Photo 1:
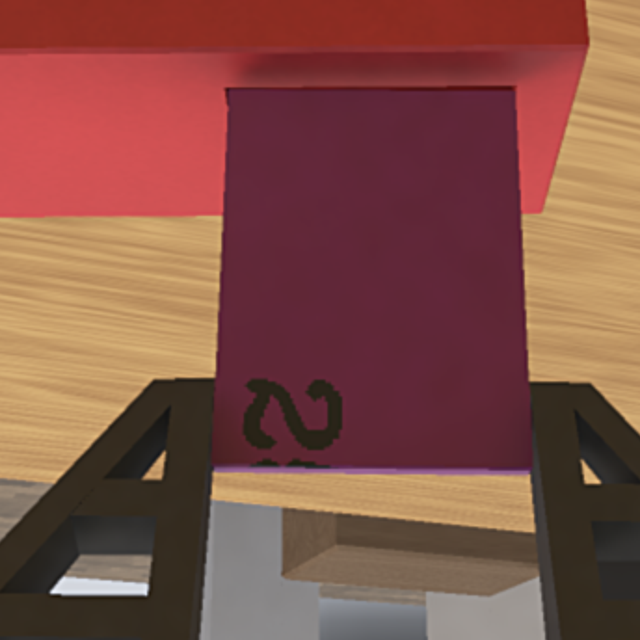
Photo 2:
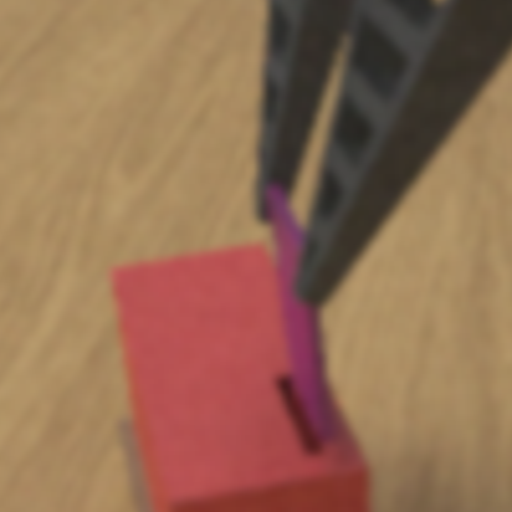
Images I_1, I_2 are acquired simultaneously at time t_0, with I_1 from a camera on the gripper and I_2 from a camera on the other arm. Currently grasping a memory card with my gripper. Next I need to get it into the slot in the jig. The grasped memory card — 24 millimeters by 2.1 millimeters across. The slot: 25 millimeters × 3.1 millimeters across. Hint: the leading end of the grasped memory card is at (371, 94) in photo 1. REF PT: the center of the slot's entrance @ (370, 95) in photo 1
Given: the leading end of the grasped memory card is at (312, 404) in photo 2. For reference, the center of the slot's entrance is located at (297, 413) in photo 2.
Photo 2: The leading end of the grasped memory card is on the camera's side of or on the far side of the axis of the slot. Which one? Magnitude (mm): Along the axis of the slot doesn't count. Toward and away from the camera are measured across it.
far side, 0.4 mm
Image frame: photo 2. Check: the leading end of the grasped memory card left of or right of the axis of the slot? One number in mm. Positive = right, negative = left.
2.3
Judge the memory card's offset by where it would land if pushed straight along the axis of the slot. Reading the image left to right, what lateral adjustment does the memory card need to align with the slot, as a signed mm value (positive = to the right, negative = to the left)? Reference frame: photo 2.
-2.3 mm
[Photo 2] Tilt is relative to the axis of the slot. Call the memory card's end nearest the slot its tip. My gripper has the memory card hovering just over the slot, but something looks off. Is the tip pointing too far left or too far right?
Too far right.
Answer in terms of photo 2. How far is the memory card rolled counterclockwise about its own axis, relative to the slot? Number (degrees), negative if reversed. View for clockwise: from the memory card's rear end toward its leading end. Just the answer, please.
0.0
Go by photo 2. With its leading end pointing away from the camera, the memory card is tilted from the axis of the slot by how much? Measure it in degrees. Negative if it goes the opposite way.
-0.3
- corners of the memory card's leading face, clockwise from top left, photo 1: (228, 87), (515, 89), (513, 101), (230, 99)
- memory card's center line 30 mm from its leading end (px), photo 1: (371, 445)
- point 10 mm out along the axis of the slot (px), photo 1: (372, 199)
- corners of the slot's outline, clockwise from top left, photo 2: (272, 377), (290, 374), (325, 453), (305, 457)
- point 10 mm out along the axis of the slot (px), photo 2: (294, 359)
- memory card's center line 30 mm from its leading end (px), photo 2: (290, 229)
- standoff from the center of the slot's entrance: 1.3 mm
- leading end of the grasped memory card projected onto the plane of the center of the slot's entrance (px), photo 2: (312, 411)
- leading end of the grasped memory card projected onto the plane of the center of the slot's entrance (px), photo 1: (371, 81)
